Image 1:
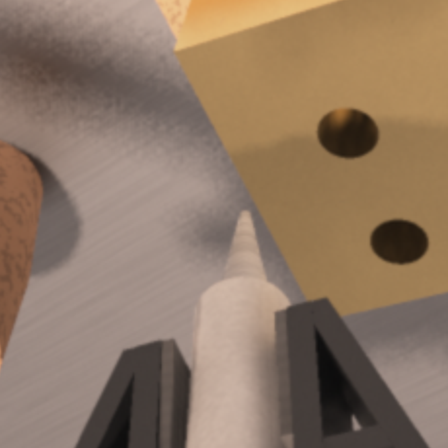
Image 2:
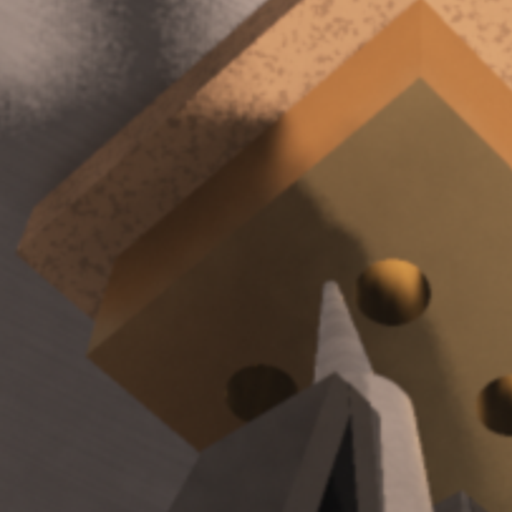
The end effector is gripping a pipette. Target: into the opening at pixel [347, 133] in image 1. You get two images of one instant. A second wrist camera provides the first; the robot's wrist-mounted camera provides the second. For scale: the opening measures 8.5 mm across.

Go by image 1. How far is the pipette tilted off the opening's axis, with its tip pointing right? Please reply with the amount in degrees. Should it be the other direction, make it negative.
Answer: -7
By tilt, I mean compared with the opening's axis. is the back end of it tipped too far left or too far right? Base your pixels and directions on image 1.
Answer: right
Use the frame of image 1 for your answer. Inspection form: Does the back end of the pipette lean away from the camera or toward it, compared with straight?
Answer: The back end leans 6° toward the camera.
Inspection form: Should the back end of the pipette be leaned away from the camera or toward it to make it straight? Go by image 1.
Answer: The back end should be leaned 6° away from the camera.
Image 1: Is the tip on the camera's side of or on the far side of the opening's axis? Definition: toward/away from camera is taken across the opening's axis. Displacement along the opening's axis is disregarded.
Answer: Far side
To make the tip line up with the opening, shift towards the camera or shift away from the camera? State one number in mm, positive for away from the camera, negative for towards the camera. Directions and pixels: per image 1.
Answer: -3.7
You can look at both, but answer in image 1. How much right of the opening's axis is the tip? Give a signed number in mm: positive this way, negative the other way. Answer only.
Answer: -11.5
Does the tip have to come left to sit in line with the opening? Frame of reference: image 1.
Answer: No
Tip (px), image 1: x=245, y=215
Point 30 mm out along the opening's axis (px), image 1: x=327, y=278
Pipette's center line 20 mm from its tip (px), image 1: x=243, y=311
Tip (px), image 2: x=330, y=287
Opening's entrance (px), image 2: x=392, y=293
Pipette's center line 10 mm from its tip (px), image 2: x=339, y=348
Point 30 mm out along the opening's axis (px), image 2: x=387, y=451
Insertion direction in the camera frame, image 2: [0.03, -0.49, 0.87]
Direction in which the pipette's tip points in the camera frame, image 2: [-0.10, -0.56, 0.82]
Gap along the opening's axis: 16.8 mm
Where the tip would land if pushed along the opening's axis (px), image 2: x=337, y=209
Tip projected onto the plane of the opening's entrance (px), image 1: x=262, y=139
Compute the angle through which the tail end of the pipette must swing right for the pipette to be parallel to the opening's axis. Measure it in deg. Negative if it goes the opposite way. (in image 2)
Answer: -8
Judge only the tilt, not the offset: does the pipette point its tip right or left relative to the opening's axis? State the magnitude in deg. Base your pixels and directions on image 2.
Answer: 8° left
